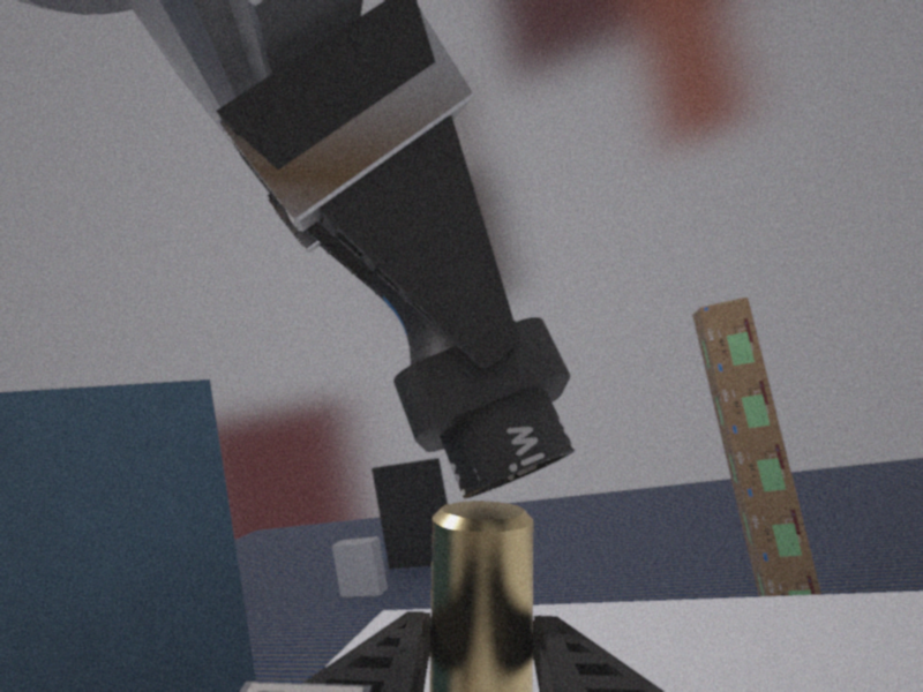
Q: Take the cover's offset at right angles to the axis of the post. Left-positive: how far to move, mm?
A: 8.2 mm

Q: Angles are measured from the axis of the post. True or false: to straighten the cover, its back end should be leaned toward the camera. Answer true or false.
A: true

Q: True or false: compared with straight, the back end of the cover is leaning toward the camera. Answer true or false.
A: false

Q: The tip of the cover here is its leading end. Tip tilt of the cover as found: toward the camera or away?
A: As found, the tip is tilted 13.4° toward the camera.

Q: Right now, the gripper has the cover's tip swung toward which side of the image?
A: Right

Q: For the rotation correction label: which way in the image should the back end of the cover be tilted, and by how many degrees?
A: Right, 24.0°
